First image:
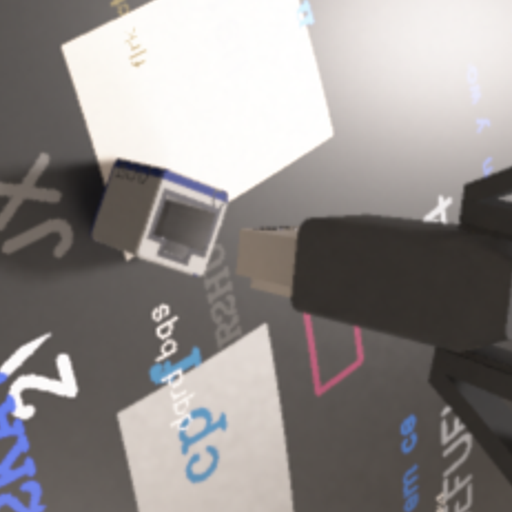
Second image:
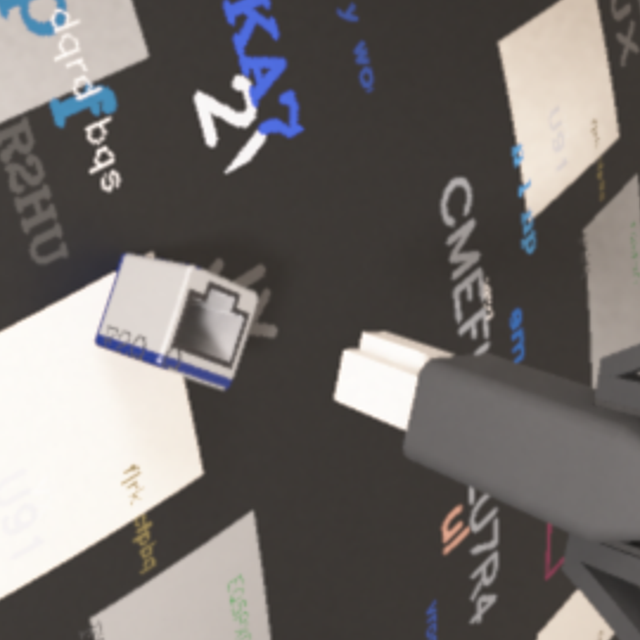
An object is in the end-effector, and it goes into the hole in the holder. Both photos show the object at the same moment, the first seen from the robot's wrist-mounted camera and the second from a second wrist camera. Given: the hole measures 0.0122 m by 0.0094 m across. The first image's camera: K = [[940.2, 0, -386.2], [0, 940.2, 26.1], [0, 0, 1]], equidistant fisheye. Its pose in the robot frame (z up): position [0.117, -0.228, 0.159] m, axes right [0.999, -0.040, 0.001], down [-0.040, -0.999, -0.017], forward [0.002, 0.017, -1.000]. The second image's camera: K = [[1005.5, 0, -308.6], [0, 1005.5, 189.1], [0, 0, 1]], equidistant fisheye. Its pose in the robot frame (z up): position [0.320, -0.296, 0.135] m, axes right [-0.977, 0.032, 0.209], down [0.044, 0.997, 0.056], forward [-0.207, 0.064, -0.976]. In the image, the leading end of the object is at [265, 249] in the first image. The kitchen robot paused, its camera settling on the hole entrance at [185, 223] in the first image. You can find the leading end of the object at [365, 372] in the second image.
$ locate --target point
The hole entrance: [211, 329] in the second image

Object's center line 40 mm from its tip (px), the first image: [469, 285]
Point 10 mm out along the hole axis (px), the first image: [216, 233]
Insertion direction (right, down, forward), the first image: [0.00, 0.02, 1.00]
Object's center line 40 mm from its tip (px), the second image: [605, 465]
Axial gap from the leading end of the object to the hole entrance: 28.7 mm
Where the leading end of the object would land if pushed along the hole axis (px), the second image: [230, 335]
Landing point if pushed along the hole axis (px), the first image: [165, 218]
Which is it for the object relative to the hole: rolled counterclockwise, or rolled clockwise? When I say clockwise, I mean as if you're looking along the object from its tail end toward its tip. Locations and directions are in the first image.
Counterclockwise
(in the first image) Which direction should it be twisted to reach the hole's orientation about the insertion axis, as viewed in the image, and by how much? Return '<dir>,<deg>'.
clockwise,16
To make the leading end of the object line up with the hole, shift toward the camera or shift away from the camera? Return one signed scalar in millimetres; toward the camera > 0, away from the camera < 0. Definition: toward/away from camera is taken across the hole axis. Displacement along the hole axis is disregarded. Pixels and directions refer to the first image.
-4.5
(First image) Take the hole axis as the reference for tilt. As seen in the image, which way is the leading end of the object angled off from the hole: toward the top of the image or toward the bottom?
bottom
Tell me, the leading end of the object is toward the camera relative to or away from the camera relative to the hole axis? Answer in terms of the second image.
Away
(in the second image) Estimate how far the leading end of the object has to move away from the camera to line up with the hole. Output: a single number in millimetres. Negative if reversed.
-4.5
